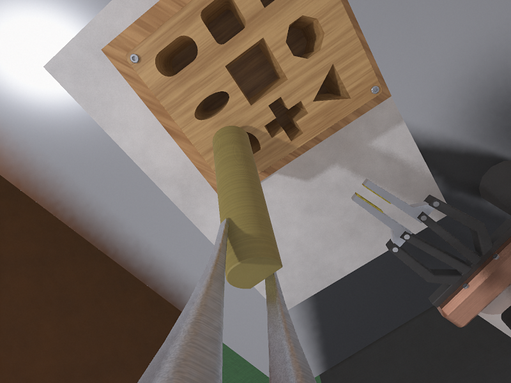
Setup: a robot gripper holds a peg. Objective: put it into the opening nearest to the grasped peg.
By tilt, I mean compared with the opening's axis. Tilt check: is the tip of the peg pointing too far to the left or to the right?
left
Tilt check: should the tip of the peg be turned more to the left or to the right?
right
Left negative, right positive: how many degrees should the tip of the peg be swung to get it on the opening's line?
6.3°
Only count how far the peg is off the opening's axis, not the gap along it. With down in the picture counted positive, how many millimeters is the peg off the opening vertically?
-7.6 mm
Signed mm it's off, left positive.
8.8 mm
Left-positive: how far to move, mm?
-8.8 mm
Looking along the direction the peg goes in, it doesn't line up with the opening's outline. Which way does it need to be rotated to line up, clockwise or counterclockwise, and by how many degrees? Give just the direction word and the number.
clockwise 14.4
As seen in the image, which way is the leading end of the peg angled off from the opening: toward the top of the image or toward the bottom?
top
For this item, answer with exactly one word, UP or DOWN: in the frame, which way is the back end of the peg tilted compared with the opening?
DOWN
